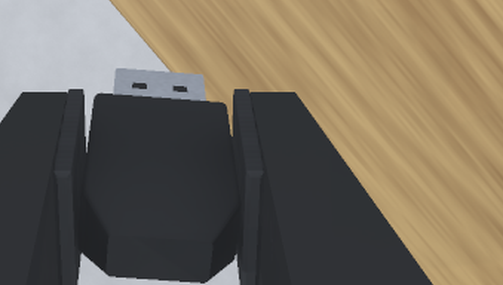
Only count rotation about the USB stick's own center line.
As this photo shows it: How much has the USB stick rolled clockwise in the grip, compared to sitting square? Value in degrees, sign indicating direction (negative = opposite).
+5
